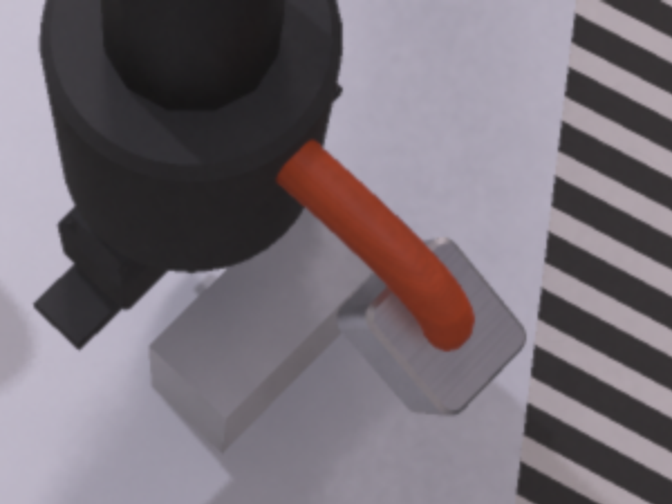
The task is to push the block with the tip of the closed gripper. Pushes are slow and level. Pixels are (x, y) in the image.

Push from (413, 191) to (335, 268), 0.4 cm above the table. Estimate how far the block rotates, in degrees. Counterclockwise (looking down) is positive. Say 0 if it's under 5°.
0
